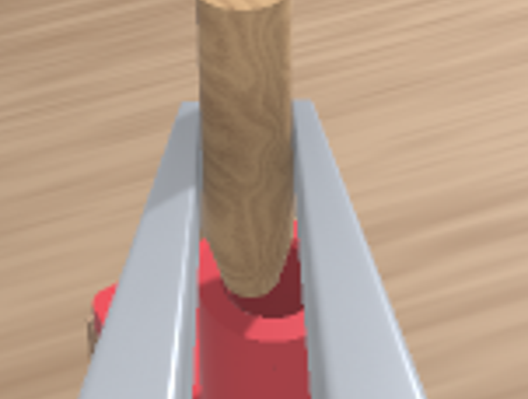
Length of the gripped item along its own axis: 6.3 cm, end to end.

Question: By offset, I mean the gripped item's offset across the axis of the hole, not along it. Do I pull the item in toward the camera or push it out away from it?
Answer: Push it out away from the camera, 2.6 mm.

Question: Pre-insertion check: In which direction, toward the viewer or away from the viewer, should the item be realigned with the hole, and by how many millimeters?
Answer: Away from the viewer, 2.6 mm

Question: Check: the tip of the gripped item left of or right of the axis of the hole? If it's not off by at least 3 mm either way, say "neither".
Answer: left

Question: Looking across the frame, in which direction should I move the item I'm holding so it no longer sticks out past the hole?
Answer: To the right.

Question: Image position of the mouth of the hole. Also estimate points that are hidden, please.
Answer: [271, 274]

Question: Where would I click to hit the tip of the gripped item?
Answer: [250, 273]

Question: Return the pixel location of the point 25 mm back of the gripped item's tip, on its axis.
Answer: [247, 164]

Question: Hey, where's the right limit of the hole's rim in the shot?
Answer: [318, 274]

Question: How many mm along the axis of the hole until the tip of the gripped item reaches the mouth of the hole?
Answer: 2.8 mm

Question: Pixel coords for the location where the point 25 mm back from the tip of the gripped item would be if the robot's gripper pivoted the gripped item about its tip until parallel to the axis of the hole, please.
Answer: [248, 166]

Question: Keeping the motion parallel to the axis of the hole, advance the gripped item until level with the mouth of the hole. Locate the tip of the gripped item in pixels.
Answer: [250, 284]

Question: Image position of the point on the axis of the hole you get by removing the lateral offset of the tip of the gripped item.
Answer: [271, 262]
